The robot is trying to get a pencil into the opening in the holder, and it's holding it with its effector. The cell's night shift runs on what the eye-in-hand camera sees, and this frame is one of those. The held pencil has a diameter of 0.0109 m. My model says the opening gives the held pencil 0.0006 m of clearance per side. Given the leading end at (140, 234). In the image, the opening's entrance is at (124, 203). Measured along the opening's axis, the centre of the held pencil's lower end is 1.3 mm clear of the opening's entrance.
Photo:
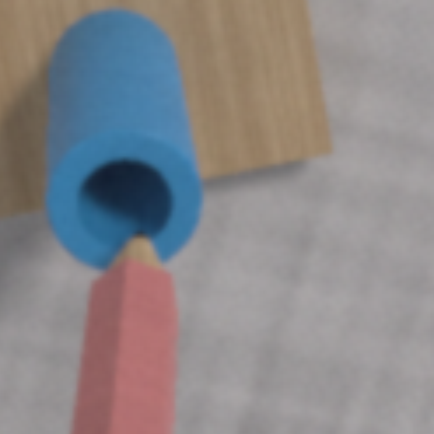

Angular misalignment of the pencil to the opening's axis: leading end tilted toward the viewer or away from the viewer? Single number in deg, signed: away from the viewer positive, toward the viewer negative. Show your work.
If it were straight, the pencil would be seen about 25° from end-on
It's seen about 29° from end-on
Its tail end leans 29 - 25 = 4° away from the viewer, so its leading end points toward the viewer
Answer: -4
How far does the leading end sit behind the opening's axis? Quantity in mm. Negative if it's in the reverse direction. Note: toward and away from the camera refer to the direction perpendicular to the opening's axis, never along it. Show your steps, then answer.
Leading end at (140, 234), opening at (124, 203)
Gap along the axis ≈ 1.3 mm
Pushed straight in, it lands at (139, 229)
Its miss has a component of 27.5 px away from the viewer
Scale that way ≈ 7.48 px/mm
Offset = 27.5 / 7.48 = 3.7 mm
Answer: +3.7
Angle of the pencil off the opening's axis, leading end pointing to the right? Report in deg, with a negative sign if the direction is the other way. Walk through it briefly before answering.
Leading end at (140, 234)
30 mm back along its center line: (128, 371)
If it were straight, that would be at (152, 352)
The difference has a component of 25.2 px to the left
At about 9.35 px/mm, that's 25.2 / 9.35 = 2.7 mm
Its tail end leans asin(2.7 / 30) = 5° that way, so its leading end points to the right
Answer: +5
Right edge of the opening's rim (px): (172, 198)
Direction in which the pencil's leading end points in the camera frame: [0.02, -0.32, 0.95]
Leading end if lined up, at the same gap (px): (125, 207)
